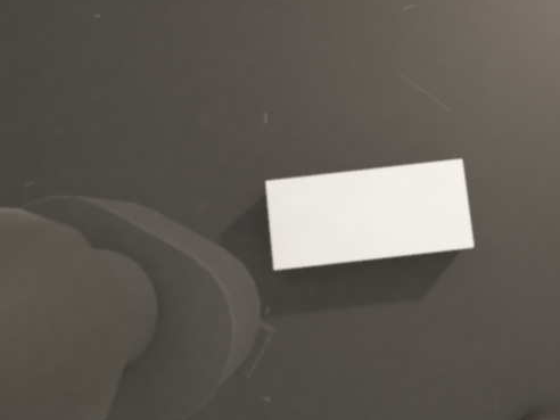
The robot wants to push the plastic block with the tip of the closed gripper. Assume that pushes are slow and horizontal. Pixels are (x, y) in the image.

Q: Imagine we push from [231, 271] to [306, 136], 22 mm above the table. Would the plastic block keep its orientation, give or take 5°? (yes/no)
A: no
